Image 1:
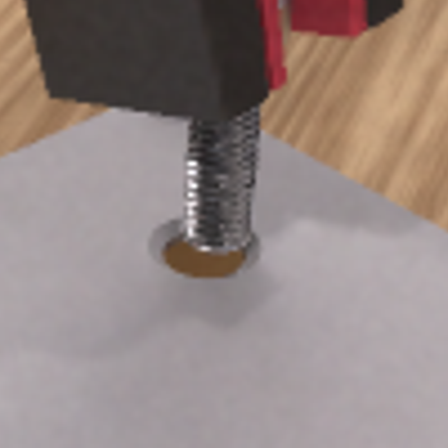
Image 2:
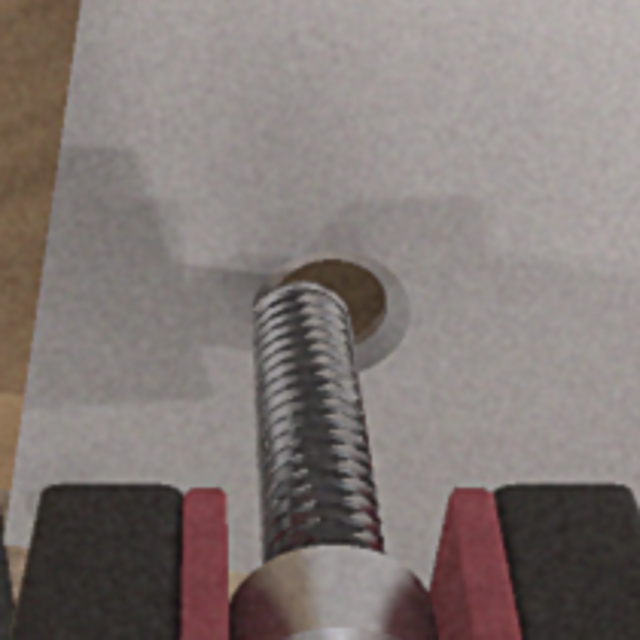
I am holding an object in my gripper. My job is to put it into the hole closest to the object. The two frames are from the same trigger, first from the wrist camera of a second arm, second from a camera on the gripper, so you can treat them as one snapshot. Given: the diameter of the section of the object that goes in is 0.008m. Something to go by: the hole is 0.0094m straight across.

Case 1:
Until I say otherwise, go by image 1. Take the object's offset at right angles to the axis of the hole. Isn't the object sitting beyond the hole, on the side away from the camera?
Yes

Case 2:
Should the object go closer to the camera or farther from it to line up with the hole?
Closer

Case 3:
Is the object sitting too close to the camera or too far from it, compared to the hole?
Too far

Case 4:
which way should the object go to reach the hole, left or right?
left

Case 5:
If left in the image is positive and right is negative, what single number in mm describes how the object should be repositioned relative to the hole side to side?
+1.2 mm
